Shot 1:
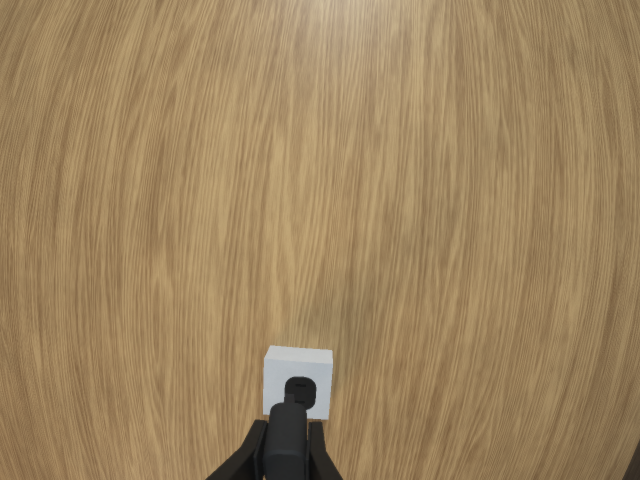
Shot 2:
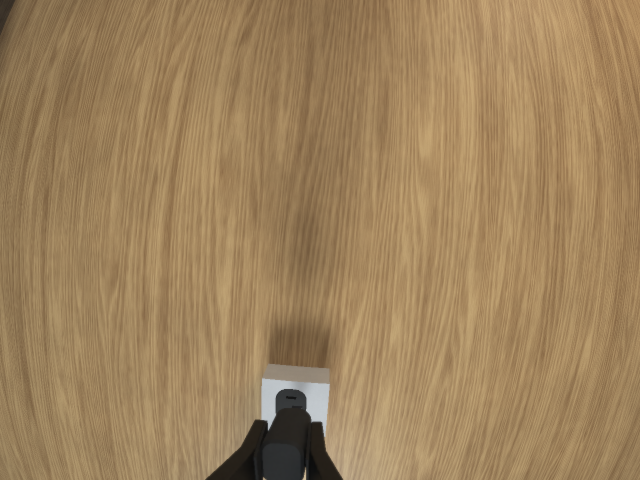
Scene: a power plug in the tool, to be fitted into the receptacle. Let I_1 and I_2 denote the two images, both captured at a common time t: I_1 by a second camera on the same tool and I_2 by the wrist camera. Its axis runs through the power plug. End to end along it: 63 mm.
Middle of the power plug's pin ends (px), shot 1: (290, 402)
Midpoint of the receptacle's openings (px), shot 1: (300, 393)
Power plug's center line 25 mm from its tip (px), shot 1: (288, 426)
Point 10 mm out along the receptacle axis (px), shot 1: (299, 400)
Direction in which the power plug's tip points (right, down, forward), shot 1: [-0.04, -0.12, 0.99]
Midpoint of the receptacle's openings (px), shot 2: (290, 405)
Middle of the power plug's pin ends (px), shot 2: (297, 415)
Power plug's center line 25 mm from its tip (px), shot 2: (292, 432)
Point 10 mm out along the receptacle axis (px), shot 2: (289, 412)
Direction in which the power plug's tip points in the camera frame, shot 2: [0.06, 0.10, 0.99]
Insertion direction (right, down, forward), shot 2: [0.01, -0.01, 1.00]
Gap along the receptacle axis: 0.0134 m
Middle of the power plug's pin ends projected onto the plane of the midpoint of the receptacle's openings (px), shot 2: (299, 406)
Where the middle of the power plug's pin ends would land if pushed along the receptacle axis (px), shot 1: (291, 393)
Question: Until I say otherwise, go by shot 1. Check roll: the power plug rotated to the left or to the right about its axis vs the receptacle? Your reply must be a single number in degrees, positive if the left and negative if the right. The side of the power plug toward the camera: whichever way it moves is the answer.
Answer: 4
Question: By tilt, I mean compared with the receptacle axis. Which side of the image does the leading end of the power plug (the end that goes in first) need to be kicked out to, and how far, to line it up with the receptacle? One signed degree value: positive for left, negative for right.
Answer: -4°
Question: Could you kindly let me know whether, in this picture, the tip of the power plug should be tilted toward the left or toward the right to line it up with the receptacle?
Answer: The tip should be tilted toward the right.
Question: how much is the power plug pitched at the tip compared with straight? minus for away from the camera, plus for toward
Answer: +6°
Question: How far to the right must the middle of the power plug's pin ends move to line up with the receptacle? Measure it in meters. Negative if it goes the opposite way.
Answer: 0.0054
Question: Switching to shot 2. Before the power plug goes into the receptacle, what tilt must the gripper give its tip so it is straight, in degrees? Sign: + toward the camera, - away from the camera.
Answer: +6°
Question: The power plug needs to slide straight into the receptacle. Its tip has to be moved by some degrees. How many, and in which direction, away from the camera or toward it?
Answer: 6 degrees, toward the camera.
